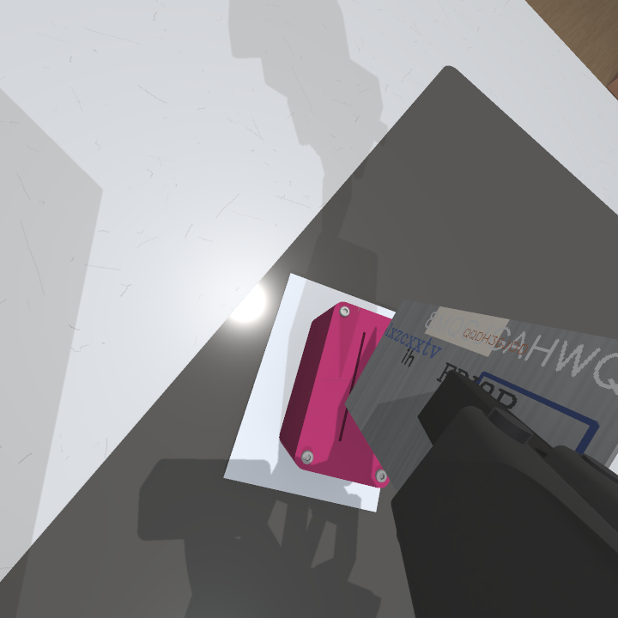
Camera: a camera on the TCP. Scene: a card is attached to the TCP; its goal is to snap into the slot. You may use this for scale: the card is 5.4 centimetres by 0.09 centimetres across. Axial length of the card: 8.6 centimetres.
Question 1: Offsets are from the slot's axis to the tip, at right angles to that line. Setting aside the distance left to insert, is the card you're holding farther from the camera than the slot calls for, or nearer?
Farther

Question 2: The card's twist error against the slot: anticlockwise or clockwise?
The twist error is clockwise.

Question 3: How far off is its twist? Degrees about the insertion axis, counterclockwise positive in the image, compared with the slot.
-9

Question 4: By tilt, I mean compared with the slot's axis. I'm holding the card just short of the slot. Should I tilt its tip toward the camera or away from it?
Toward the camera.

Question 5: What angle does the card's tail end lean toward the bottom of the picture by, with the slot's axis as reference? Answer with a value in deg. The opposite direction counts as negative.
20

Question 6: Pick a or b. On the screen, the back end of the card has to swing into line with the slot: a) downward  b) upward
b

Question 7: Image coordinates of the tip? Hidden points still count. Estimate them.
(374, 352)

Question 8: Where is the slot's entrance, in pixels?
(352, 383)

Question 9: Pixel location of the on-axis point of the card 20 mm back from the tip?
(393, 366)

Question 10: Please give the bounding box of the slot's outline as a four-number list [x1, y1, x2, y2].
[338, 333, 365, 439]

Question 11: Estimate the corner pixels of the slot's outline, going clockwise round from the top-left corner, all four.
(363, 333), (365, 334), (341, 439), (338, 439)

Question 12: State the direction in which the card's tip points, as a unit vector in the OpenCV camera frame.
[-0.15, -0.13, 0.98]

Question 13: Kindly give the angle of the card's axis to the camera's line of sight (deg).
27 degrees

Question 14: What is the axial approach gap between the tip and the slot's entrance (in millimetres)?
17.8 mm

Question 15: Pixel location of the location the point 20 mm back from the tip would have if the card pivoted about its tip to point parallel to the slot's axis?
(398, 348)

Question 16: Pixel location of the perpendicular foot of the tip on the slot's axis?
(369, 384)

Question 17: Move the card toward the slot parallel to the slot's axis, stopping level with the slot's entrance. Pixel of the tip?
(357, 355)
